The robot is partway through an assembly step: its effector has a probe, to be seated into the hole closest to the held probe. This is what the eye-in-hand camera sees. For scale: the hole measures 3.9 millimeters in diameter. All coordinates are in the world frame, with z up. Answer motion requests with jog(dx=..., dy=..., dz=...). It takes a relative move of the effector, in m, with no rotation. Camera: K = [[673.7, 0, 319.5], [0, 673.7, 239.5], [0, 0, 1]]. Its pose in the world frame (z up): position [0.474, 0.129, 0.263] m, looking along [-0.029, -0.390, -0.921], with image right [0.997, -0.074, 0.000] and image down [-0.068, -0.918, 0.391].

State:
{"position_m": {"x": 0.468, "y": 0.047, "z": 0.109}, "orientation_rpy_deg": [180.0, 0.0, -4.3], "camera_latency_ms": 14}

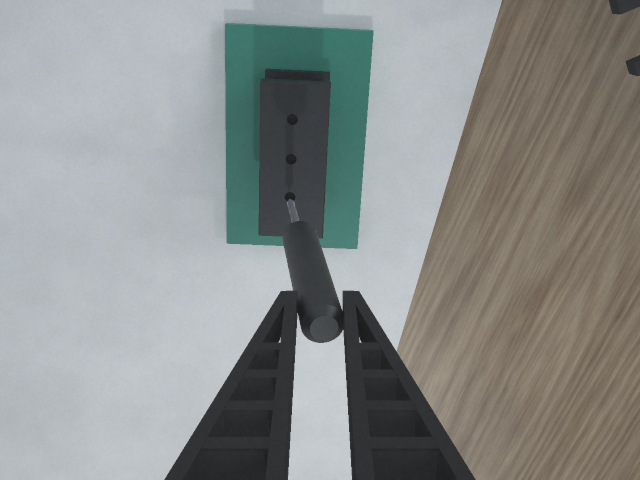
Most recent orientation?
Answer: [180.0, 0.0, -4.3]
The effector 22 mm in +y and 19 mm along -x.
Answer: jog(dx=-0.019, dy=0.022, dz=0.000)
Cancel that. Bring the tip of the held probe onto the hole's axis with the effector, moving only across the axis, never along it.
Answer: jog(dx=0.000, dy=0.000, dz=0.000)
